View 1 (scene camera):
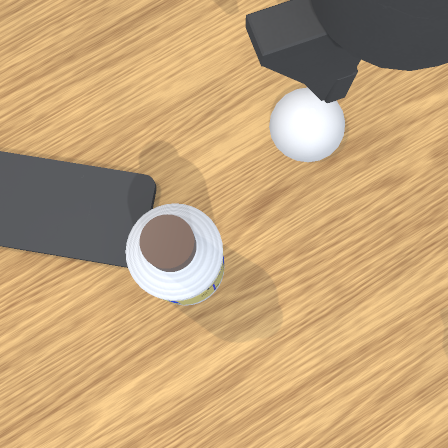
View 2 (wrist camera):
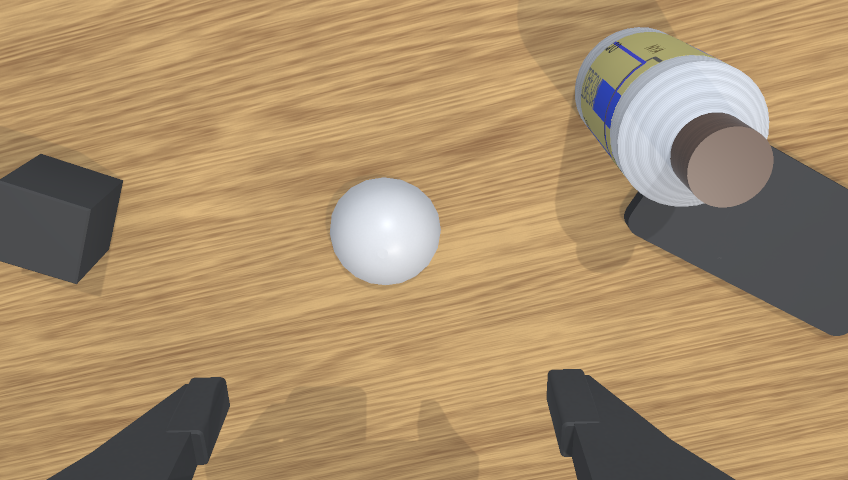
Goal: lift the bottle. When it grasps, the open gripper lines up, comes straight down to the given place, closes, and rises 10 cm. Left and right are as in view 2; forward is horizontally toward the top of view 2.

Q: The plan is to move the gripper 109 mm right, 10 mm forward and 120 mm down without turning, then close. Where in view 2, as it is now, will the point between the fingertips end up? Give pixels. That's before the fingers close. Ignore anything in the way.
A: [712, 158]

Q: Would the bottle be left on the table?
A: No
